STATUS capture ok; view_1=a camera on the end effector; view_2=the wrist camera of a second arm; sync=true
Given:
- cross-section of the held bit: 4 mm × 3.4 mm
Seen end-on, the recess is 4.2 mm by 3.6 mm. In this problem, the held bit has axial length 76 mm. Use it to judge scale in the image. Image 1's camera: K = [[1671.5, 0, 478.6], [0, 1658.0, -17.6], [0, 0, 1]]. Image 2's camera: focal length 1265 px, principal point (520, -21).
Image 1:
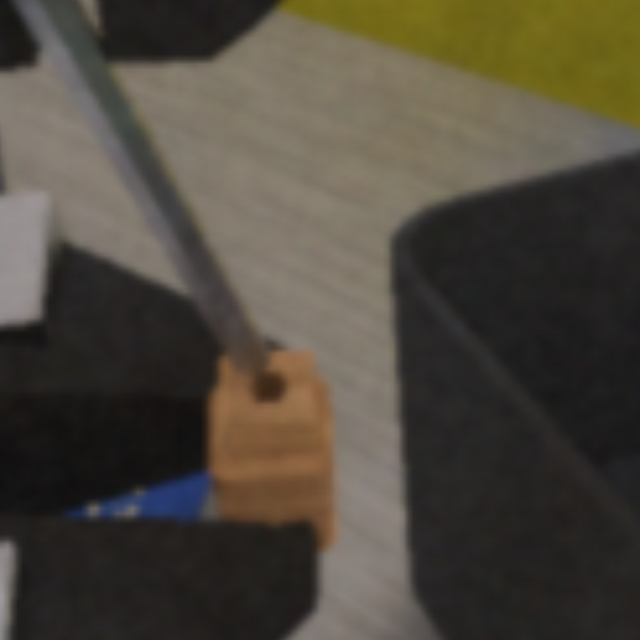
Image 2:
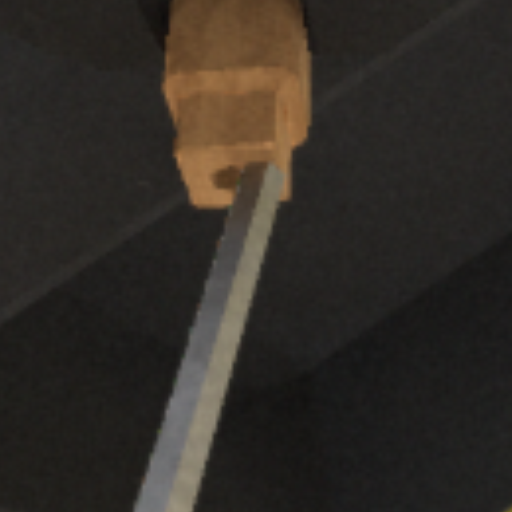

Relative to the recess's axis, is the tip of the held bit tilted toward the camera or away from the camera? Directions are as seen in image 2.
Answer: Away
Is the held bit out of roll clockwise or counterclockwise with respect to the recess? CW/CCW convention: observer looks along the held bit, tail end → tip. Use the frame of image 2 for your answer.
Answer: Clockwise
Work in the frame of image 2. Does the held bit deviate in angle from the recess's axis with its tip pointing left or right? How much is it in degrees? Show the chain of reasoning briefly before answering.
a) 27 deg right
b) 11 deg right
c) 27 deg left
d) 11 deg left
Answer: Tip at (263, 173)
20 mm back along its center line: (201, 383)
If it were straight, that would be at (253, 407)
The difference has a component of 53.7 px left
At about 14.26 px/mm, that's 53.7 / 14.26 = 3.8 mm
Its tail end leans asin(3.8 / 20) = 11° that way, so its tip points right
=> b
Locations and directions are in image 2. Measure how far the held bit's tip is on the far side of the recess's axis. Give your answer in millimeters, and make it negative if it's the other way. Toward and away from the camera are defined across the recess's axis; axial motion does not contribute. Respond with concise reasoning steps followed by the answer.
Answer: Image 2: tip at (263, 173), recess at (233, 179)
Image 1: tip at (253, 360), recess at (268, 386)
Let g be the gap along the axis, d the offset away from image 2's camera, and s the offset to the right in image 2
s ≈ 2.4 mm
In image 2 it looks -0.5 mm out along the axis: 0.84 g + 0.54 d - 0.01 s = -0.5
In image 1 it looks -1.1 mm across the axis (right is positive): 0.97 d + 0.23 s = -1.1
Solving: g = 0.5 mm, d = -1.7 mm
=> -1.7
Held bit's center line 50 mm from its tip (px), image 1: (96, 85)
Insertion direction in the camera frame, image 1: [-0.03, 0.73, 0.69]
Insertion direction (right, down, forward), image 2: [-0.10, -0.75, 0.66]
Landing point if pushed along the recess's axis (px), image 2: (263, 168)
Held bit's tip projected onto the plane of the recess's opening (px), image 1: (254, 364)
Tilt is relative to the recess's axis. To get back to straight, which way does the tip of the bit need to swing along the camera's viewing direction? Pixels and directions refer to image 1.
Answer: Toward the camera
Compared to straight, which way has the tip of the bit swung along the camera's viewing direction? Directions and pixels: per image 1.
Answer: Away from the camera
